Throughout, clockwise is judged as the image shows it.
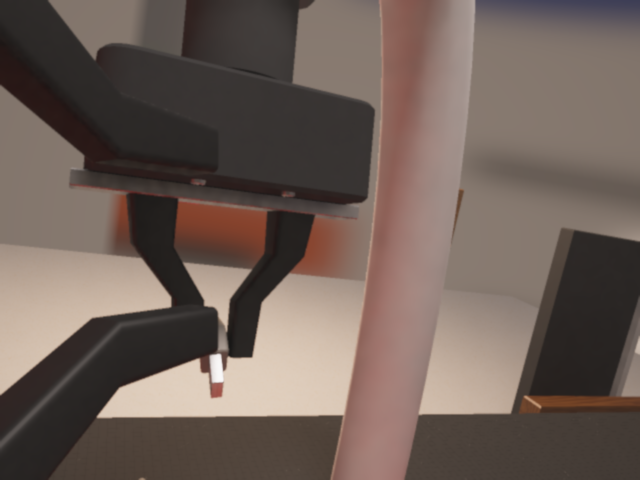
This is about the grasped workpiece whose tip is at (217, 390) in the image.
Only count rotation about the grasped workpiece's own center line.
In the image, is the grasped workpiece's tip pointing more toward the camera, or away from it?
Toward

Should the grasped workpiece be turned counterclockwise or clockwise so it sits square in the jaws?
Clockwise

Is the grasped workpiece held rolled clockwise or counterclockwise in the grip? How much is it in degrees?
12° counterclockwise
